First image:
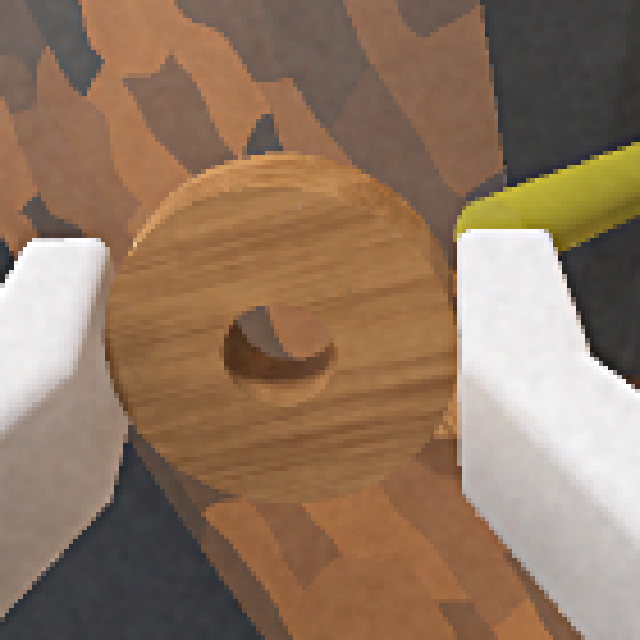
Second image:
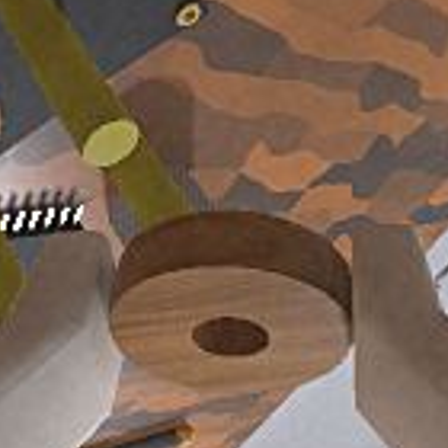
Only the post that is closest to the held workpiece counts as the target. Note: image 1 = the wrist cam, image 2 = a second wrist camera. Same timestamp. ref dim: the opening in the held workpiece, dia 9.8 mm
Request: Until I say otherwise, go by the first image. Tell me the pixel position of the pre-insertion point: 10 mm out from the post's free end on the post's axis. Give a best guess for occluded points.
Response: (441, 260)
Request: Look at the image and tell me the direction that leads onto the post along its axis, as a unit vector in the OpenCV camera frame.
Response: [0.53, -0.27, 0.80]
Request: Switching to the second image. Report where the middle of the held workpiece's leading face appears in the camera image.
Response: (234, 283)
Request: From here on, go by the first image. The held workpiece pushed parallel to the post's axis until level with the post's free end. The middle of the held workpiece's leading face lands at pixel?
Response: (463, 240)
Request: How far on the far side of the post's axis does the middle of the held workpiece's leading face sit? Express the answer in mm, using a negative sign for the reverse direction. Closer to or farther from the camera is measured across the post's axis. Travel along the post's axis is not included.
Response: +3.4
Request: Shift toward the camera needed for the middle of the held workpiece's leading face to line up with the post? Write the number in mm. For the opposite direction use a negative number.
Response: +3.4
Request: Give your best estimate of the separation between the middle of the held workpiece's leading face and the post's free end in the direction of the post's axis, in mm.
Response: 30.2 mm
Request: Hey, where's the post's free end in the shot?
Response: (490, 240)
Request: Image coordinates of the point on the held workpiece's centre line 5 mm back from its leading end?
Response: (282, 337)
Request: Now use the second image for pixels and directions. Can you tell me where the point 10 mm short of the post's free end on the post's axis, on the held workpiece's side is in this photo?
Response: (141, 190)
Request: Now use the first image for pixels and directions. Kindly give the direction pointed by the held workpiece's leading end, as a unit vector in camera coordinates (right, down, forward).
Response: [-0.02, -0.45, 0.89]
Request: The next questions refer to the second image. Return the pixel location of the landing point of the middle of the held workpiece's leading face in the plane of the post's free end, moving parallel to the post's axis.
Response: (131, 130)
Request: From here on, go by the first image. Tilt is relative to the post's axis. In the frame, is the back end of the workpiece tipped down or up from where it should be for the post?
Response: down
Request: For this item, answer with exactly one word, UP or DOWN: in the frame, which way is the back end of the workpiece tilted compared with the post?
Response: DOWN
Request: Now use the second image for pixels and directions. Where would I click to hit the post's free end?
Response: (111, 144)
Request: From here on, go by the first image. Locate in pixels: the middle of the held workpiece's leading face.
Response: (288, 312)
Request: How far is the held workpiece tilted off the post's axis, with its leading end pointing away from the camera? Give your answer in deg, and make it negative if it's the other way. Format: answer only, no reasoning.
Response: +27
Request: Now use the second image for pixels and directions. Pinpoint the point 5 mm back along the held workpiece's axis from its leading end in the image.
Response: (232, 315)
